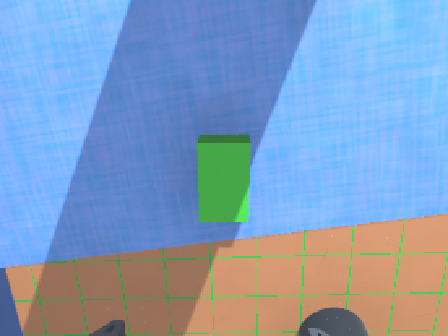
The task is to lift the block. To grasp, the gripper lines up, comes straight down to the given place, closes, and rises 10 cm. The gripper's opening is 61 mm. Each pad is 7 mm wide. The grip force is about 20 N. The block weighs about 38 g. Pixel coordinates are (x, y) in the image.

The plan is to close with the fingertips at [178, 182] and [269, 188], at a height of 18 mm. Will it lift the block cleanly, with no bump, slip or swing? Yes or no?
Yes
